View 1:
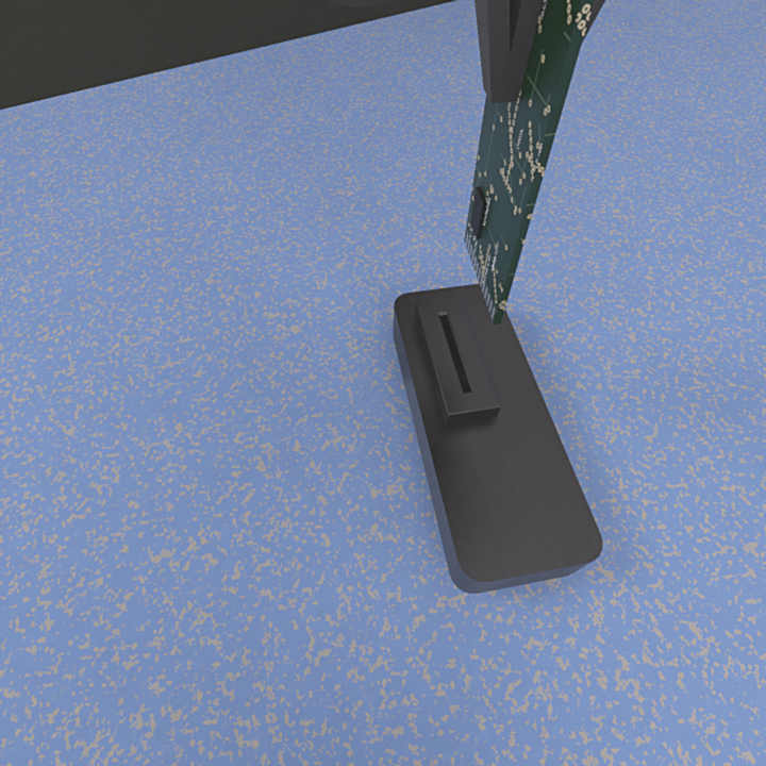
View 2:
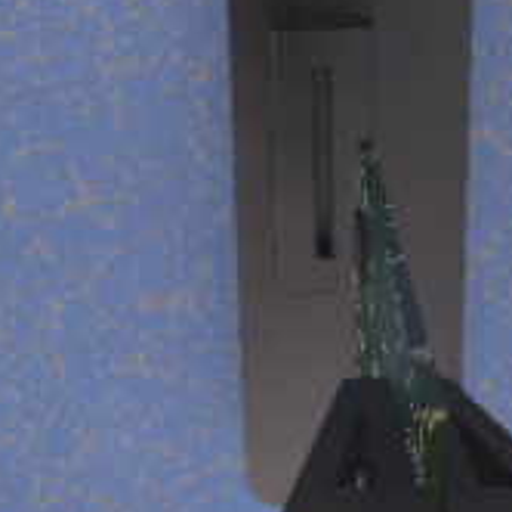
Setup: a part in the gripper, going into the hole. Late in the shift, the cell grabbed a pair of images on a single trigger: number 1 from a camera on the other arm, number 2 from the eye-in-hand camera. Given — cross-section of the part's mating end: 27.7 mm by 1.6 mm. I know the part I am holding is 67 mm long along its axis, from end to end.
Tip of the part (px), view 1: (481, 280)
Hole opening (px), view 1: (455, 350)
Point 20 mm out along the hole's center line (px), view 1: (465, 303)
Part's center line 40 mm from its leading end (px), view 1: (516, 109)
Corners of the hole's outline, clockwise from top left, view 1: (440, 314), (446, 313), (472, 390), (464, 391)
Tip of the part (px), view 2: (360, 245)
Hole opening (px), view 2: (324, 165)
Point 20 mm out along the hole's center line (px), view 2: (337, 212)
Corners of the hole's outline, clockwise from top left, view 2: (316, 71), (331, 70), (332, 255), (319, 255)
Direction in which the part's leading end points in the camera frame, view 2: [-0.03, -0.36, 0.93]
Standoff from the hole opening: 29 mm
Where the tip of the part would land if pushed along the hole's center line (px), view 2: (339, 172)
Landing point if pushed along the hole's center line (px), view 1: (463, 352)
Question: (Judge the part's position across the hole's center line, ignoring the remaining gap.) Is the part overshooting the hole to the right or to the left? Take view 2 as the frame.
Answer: right
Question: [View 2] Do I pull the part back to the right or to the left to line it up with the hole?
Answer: left
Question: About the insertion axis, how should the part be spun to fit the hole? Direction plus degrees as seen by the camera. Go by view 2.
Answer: CCW 2°
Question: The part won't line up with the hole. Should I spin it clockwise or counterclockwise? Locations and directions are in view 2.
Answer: Spin it 2° counterclockwise.
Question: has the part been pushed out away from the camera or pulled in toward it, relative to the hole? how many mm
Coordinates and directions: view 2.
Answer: pushed out away from the camera, 2 mm
